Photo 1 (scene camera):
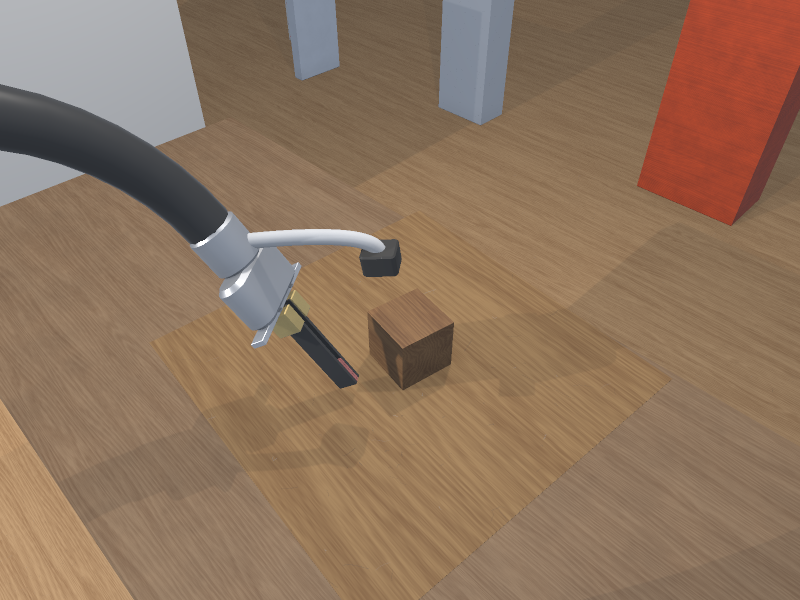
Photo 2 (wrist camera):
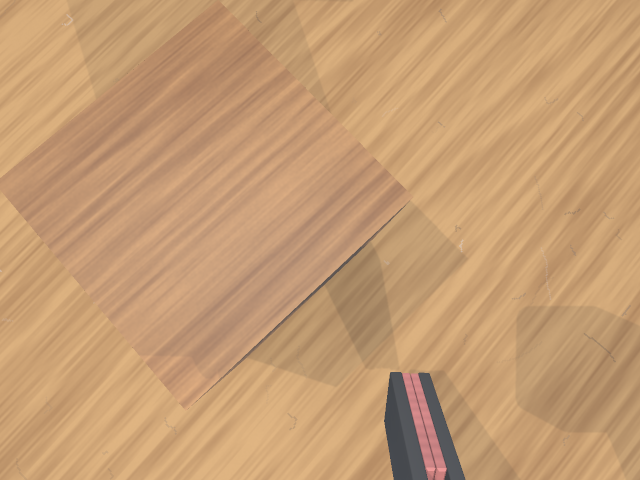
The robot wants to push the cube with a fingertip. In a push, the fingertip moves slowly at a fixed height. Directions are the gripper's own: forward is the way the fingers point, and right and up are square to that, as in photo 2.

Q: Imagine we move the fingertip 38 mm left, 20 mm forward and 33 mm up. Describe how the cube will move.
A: It slides along with almost no turn.

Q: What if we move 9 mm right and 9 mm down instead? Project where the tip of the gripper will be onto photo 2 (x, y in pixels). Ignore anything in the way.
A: (431, 419)
